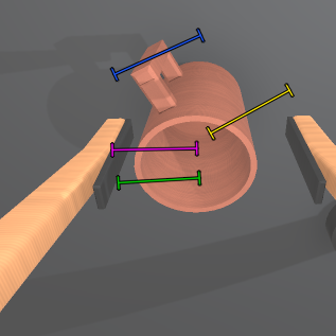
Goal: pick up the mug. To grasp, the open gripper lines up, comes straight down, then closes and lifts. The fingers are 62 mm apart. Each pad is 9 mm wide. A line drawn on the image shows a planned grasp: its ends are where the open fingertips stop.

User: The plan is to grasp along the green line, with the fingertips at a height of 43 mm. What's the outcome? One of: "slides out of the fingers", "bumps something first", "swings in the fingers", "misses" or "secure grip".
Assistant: misses
